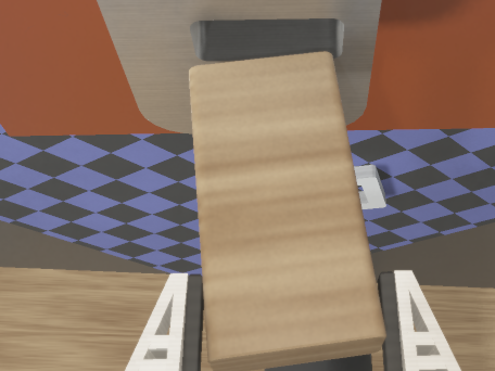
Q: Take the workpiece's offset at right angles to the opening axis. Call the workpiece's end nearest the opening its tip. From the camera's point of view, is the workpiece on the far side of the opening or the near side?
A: The far side
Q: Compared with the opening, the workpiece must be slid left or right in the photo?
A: Right
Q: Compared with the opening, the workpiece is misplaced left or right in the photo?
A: Left
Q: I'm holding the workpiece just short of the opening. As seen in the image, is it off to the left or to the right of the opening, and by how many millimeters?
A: To the left, 1.1 mm
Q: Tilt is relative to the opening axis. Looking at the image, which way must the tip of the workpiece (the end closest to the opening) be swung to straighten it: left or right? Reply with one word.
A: right
